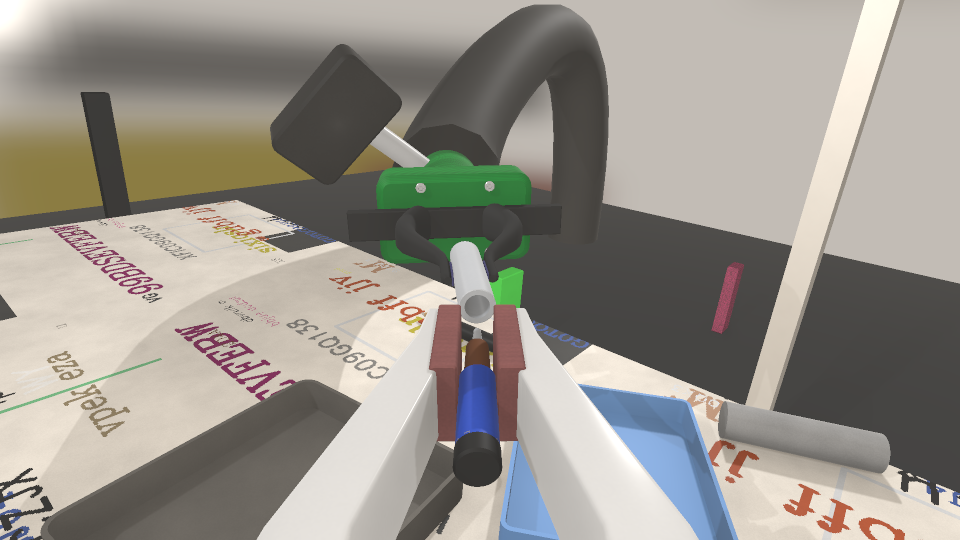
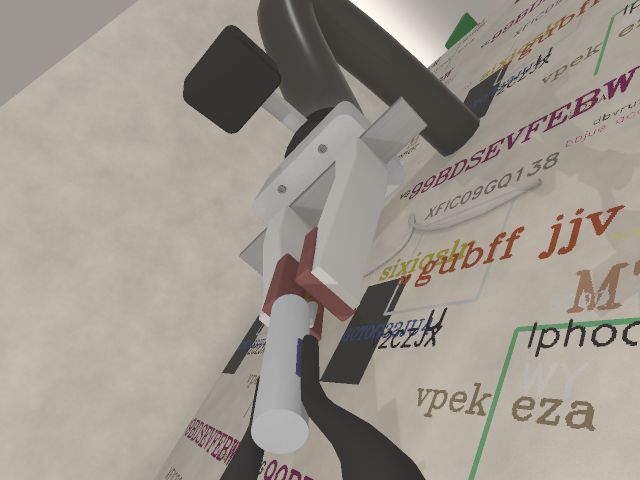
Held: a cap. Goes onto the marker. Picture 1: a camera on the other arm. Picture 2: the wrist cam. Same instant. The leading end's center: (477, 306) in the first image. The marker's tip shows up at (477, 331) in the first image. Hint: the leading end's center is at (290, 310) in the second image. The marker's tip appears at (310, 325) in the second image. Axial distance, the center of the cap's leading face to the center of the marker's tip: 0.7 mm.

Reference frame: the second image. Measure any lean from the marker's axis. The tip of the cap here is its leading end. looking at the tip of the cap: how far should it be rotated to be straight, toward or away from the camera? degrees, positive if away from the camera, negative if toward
-5°
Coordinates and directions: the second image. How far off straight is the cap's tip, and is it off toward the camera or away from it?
5°, away from the camera
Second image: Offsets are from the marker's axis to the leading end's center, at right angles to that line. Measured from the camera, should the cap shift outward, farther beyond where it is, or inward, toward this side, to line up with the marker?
Outward
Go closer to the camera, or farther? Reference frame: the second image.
Farther.
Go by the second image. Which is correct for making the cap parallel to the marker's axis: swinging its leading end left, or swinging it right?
Right
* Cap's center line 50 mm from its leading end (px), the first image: (464, 255)
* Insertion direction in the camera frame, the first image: [0.01, 0.36, -0.93]
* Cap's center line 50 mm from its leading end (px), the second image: (279, 431)
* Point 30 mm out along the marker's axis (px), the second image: (300, 393)
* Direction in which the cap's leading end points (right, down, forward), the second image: [-0.02, -0.36, 0.93]
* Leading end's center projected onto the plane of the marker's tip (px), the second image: (291, 309)
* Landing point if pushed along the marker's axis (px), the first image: (477, 307)
